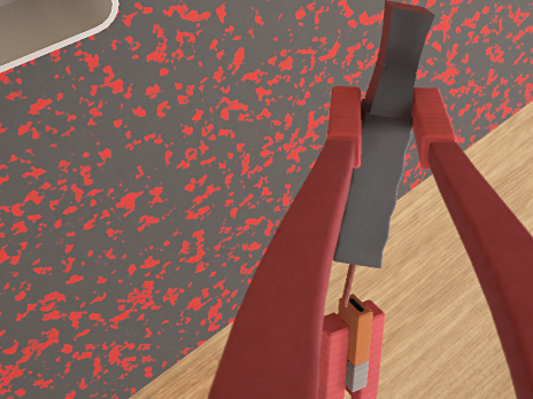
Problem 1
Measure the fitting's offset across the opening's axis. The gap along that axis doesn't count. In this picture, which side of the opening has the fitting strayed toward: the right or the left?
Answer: It has strayed toward the left.
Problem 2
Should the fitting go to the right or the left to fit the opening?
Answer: It should go to the right.
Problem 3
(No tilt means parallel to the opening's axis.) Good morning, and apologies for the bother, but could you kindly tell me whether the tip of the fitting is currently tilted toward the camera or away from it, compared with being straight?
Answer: Toward
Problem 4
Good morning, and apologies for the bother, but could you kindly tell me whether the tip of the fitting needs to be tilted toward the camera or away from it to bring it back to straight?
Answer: Away
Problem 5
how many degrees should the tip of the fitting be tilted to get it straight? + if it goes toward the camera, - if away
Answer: -5°
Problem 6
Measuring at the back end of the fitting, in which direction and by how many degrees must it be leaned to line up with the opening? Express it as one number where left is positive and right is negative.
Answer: +7°
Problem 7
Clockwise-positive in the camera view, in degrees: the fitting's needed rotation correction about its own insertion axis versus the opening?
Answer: -31°
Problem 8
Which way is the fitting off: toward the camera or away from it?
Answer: Toward the camera, 3.1 mm.
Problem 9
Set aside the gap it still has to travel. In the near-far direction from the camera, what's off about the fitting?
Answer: It's too near the camera.
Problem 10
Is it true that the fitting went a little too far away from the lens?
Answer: No
